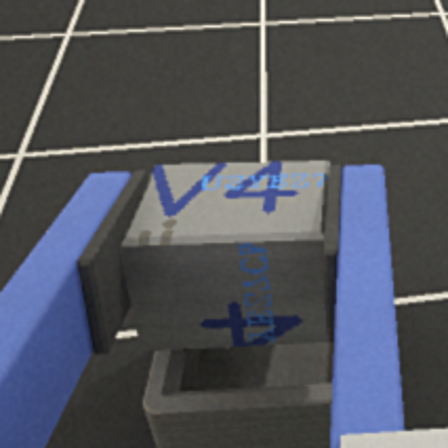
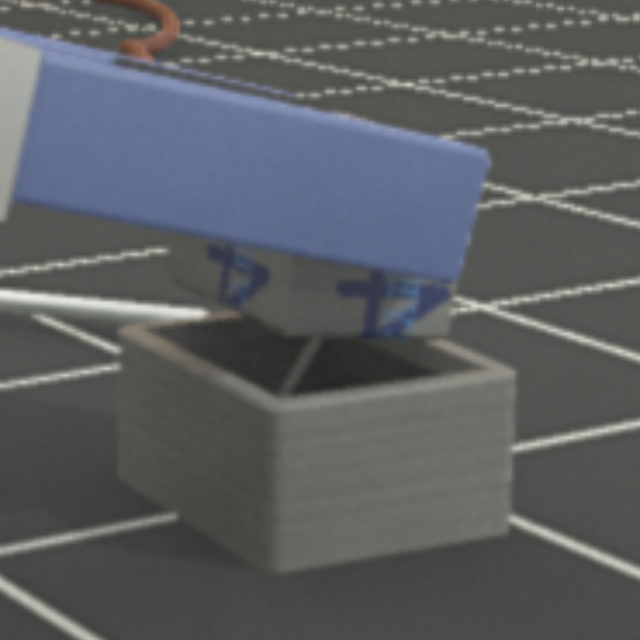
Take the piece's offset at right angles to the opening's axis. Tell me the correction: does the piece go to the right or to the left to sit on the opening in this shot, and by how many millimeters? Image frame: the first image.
To the right, 4.7 millimeters
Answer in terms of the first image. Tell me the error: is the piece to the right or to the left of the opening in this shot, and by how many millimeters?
To the left, 4.7 millimeters
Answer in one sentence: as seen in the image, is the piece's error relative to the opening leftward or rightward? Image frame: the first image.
Its error is leftward.
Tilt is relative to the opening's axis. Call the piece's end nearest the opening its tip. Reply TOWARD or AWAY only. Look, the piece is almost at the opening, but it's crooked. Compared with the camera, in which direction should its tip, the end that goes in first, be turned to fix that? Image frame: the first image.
AWAY
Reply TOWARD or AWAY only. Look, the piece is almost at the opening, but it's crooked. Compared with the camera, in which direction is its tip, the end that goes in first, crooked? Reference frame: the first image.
TOWARD
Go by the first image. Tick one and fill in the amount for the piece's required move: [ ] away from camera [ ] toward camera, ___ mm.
Toward camera, 2.7 mm
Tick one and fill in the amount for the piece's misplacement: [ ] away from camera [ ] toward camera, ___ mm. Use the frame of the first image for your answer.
Away from camera, 2.7 mm
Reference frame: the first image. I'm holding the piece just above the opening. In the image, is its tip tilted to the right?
No
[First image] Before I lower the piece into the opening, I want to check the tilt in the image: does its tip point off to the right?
No
